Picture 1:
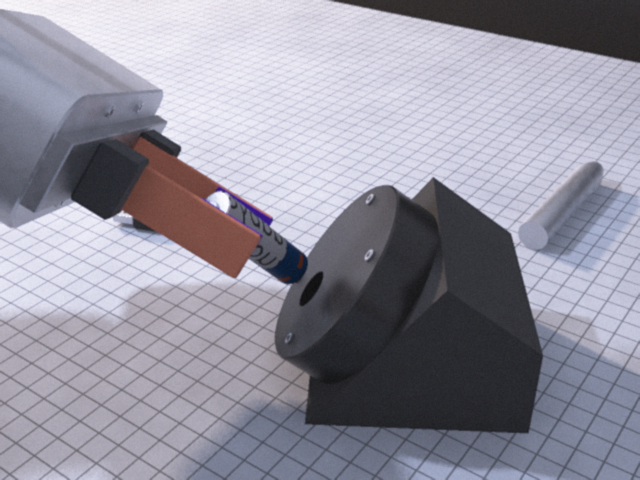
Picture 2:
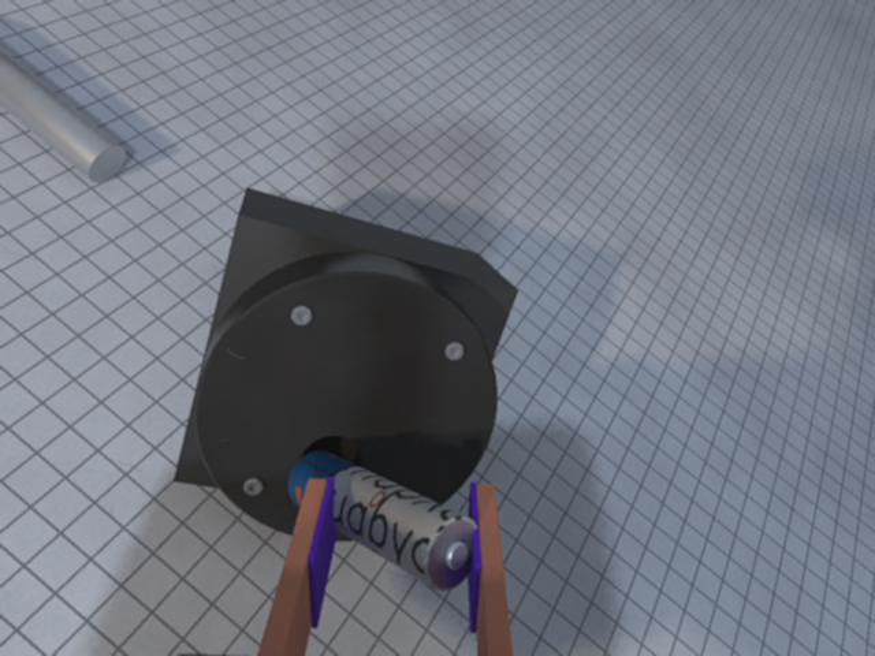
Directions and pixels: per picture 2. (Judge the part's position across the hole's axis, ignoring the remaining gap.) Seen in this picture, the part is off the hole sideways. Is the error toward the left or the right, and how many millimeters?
Toward the left, 4.8 mm
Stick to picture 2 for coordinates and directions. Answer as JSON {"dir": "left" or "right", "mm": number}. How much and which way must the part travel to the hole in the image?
{"dir": "right", "mm": 4.8}
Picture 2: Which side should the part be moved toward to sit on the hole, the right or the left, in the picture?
right
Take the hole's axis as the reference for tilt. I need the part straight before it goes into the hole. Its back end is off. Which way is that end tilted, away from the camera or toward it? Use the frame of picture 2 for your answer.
Toward the camera.
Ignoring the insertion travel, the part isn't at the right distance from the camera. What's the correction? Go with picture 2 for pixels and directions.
Move it farther from the camera.
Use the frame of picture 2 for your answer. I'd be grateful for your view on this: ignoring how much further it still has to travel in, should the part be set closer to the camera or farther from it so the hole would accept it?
farther
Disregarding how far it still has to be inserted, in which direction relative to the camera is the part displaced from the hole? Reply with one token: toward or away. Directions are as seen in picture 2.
toward
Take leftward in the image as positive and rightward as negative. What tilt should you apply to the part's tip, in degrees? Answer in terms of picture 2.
-30°
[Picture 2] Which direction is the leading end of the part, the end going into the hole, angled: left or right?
left
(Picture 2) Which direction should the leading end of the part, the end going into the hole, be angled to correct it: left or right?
right
